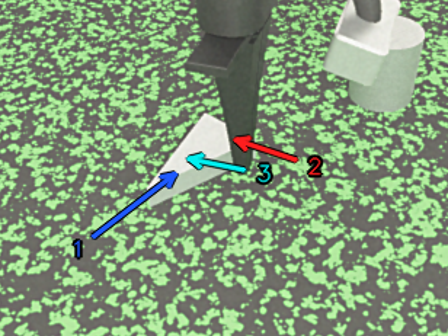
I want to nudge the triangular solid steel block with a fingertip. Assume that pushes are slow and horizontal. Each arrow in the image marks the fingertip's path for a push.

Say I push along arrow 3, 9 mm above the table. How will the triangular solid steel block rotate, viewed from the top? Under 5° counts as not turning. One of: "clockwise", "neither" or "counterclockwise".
clockwise
